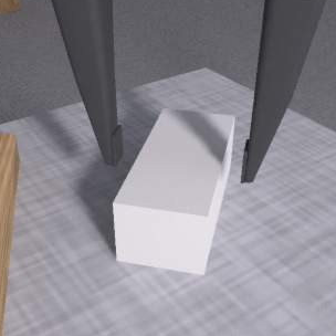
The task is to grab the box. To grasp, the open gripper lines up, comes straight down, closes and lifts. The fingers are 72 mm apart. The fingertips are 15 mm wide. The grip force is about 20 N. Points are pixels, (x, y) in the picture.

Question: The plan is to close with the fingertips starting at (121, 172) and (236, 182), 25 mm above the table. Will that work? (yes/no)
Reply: yes
